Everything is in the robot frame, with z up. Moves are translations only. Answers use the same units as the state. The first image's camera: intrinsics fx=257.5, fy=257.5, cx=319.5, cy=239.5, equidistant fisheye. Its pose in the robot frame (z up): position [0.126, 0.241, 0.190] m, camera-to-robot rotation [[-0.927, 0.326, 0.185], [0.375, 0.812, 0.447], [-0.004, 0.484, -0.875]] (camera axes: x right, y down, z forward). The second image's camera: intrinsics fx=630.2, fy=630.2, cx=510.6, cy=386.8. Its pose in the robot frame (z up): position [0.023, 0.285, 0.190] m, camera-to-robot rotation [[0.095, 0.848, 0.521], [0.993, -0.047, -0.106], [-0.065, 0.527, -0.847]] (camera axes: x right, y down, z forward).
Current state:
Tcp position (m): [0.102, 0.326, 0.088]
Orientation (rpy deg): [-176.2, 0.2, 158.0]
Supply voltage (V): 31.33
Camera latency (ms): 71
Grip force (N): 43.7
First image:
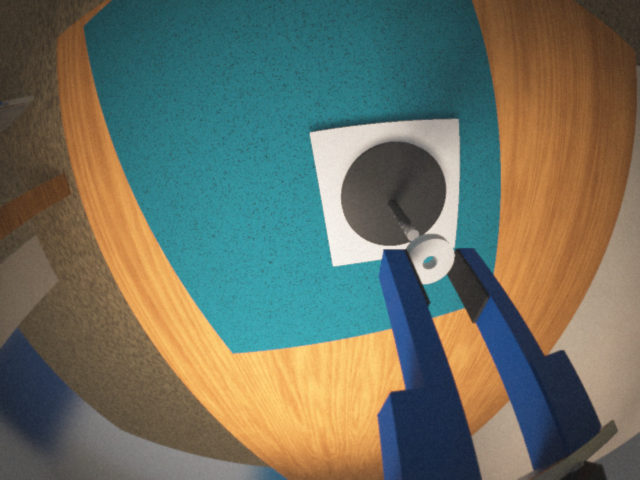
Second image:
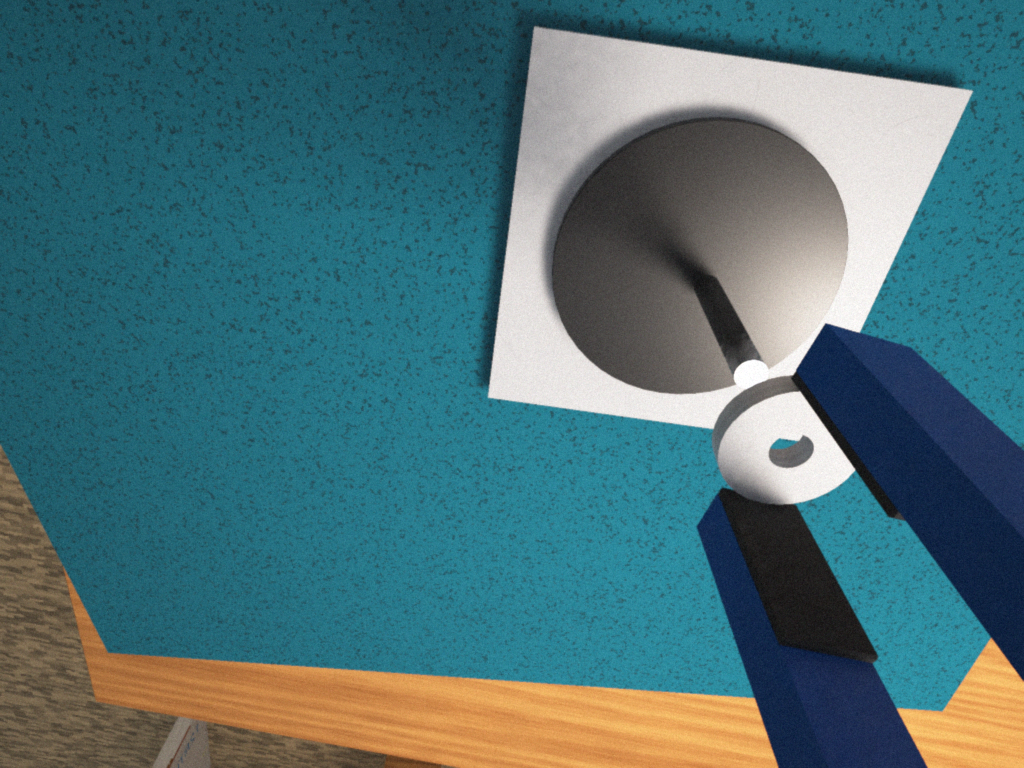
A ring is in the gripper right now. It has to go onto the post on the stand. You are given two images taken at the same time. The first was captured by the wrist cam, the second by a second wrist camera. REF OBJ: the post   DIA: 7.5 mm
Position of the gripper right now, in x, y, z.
[0.102, 0.326, 0.088]
